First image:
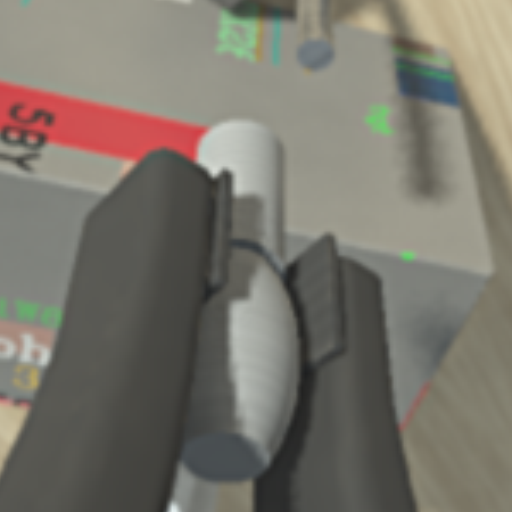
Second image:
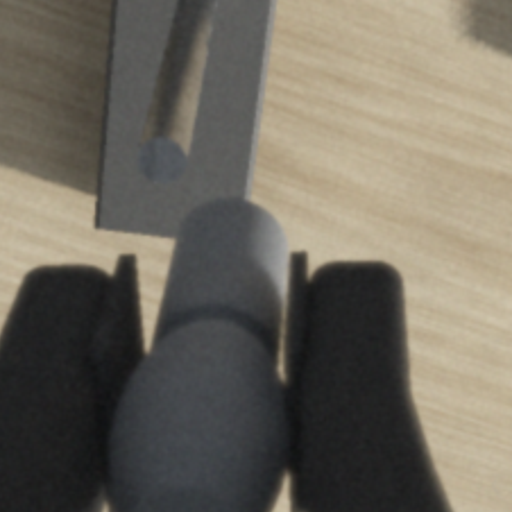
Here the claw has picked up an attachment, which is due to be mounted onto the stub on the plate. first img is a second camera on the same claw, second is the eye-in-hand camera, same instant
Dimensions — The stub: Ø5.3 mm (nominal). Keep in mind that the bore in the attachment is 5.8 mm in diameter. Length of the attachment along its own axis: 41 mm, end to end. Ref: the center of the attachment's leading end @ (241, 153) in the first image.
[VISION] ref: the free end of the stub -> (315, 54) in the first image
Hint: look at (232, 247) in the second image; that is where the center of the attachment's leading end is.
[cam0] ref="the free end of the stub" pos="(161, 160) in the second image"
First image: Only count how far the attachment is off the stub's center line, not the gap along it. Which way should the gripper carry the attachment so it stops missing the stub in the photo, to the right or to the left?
It should carry it to the right.

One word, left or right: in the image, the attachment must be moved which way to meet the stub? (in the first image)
right

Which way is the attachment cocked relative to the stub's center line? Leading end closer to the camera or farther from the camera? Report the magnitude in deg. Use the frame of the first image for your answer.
closer, 1 deg

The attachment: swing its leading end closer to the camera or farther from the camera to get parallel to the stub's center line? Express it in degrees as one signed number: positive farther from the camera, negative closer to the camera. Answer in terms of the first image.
+1

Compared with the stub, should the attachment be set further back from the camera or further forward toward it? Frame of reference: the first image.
Further back

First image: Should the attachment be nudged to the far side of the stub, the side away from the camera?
Yes
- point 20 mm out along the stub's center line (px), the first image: (316, 141)
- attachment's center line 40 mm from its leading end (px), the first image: (225, 453)
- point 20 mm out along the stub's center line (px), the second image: (142, 245)
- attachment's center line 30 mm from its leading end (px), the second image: (202, 439)
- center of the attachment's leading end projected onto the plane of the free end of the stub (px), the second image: (243, 132)
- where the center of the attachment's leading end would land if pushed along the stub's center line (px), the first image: (252, 33)

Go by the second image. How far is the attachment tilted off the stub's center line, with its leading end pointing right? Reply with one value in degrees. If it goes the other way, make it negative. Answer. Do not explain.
+1
